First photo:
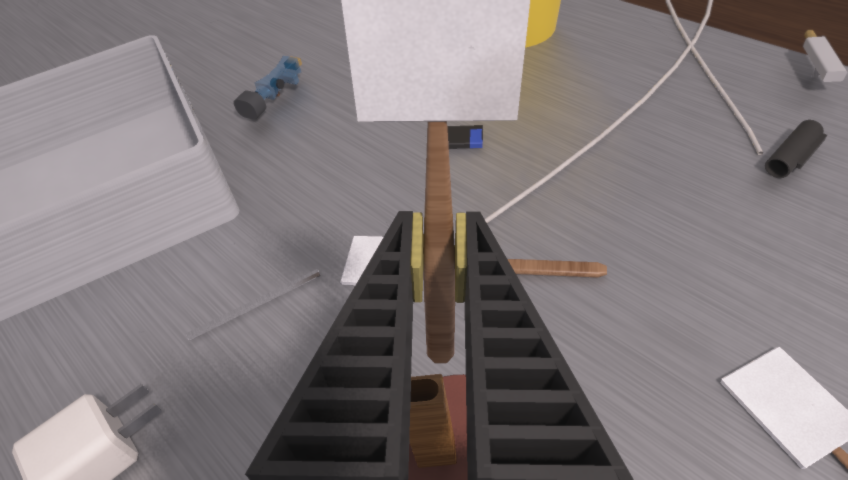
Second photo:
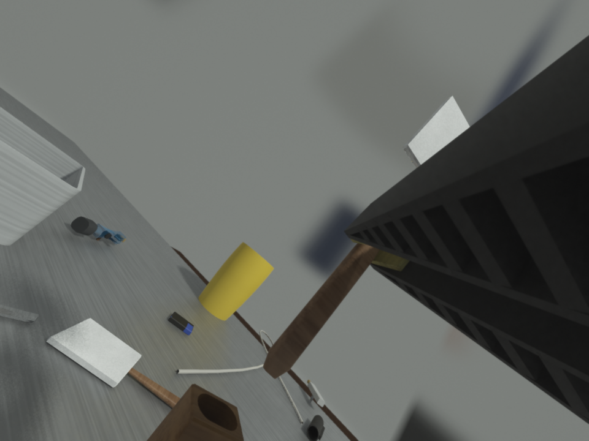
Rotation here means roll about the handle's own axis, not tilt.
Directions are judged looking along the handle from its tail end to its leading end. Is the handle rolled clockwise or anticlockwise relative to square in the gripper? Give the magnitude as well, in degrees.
0°

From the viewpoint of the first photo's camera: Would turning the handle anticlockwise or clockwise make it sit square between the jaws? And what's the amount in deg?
0°

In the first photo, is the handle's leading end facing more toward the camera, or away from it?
away
